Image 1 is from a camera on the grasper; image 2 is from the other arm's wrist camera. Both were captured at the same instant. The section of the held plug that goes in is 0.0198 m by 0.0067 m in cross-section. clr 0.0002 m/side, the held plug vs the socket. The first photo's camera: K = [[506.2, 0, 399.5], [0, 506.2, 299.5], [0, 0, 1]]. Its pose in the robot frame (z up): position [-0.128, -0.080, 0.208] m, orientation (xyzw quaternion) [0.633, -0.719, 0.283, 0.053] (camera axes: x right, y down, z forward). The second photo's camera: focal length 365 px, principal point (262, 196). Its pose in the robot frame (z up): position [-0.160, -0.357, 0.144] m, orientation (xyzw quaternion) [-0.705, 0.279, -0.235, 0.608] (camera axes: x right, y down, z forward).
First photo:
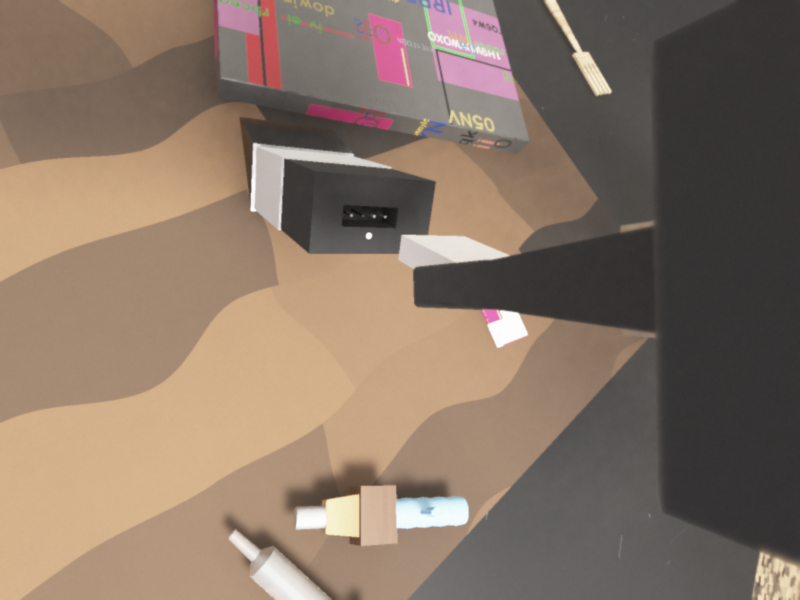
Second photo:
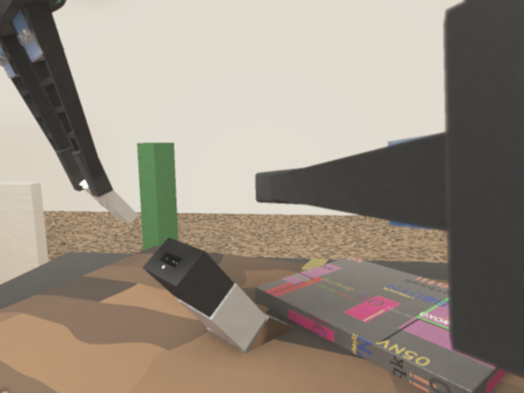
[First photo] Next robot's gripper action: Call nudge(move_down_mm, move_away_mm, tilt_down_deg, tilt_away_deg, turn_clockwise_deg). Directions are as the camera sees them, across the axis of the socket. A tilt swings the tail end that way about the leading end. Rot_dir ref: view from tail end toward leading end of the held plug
nudge(0.0, 0.0, 0, 0, 0)
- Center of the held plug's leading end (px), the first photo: (431, 247)
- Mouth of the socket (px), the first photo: (370, 217)
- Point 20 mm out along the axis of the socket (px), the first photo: (397, 230)
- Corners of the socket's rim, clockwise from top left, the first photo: (343, 204), (398, 207), (395, 228), (341, 226)
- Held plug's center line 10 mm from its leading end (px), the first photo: (451, 257)
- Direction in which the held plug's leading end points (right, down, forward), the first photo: [-0.46, -0.34, 0.82]
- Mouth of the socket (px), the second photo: (170, 259)
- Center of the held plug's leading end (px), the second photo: (127, 217)
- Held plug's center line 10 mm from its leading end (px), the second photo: (115, 205)
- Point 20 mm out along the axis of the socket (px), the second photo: (150, 239)
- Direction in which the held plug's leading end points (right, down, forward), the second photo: [0.47, 0.69, 0.54]
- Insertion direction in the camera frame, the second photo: [0.47, 0.69, 0.54]
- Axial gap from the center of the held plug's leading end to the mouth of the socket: 40.4 mm
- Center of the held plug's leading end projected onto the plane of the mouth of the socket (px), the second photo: (170, 259)
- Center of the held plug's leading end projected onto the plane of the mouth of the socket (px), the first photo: (370, 217)
